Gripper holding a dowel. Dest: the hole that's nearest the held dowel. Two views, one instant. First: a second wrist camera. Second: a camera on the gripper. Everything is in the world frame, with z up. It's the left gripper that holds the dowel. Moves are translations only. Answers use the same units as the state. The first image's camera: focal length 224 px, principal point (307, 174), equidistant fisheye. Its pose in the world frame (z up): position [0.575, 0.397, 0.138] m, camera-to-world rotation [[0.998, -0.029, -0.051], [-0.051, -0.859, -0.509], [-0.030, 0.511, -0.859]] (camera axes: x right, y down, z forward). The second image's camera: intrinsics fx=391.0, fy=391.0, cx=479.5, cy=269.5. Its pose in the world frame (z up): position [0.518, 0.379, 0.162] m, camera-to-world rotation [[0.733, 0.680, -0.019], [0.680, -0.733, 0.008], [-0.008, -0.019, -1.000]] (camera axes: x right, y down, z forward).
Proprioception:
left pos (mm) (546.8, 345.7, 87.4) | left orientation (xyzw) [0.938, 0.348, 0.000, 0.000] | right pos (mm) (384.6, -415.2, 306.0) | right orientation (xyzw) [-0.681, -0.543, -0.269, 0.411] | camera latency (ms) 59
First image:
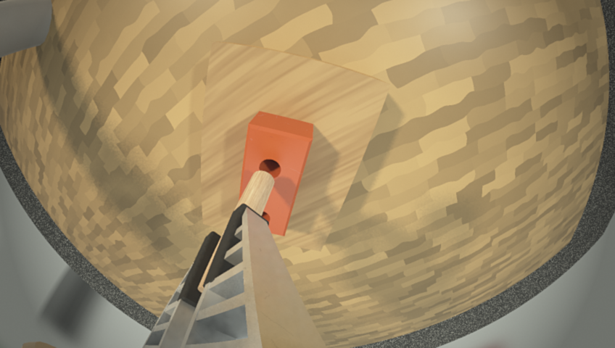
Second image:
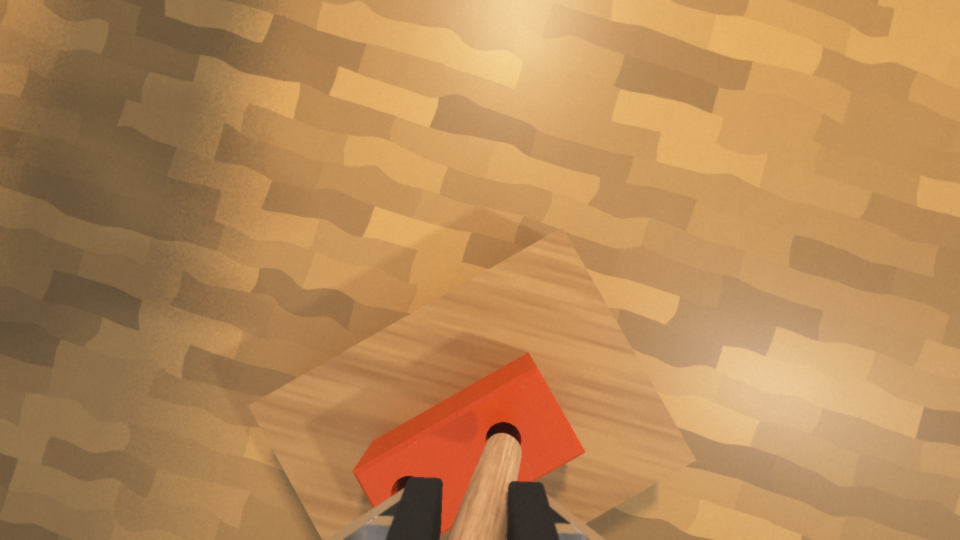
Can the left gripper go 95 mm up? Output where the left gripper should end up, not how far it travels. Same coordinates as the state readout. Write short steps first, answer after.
Now at (546.8, 345.7, 87.4)
Move by (0.0, 0.0, 95.0)
x: 546.8 + 0.0 = 546.8
y: 345.7 + 0.0 = 345.7
z: 87.4 + 95.0 = 182.4
Final answer: (546.8, 345.7, 182.4)
